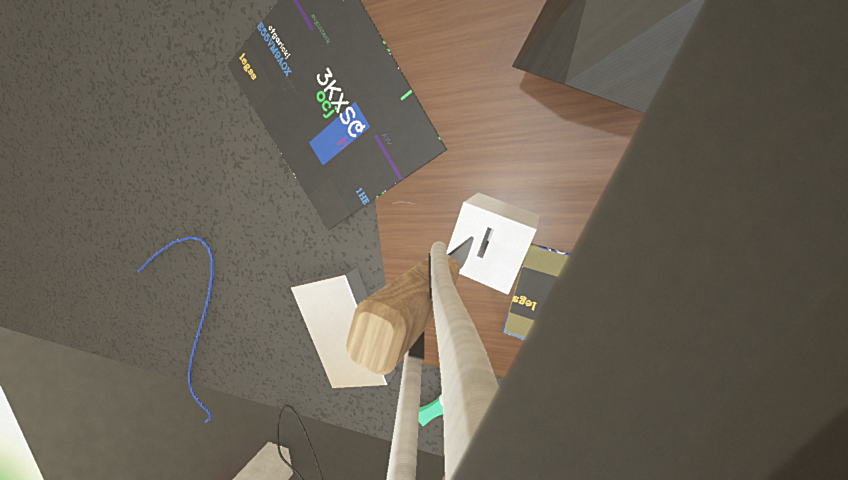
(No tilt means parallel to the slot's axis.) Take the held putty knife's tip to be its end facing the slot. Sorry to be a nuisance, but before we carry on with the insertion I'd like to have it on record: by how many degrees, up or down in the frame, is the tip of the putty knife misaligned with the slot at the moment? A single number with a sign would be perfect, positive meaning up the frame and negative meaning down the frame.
-7°
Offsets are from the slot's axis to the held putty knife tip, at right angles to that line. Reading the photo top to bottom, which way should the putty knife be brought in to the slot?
Toward the bottom
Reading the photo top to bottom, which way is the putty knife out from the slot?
Toward the top
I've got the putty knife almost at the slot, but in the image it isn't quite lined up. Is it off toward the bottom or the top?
top
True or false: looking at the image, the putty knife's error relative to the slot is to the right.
False
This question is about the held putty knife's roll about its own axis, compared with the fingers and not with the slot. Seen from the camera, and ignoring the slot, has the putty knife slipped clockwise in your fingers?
No
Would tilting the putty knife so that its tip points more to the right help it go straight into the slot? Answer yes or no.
yes
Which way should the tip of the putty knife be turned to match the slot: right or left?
Right
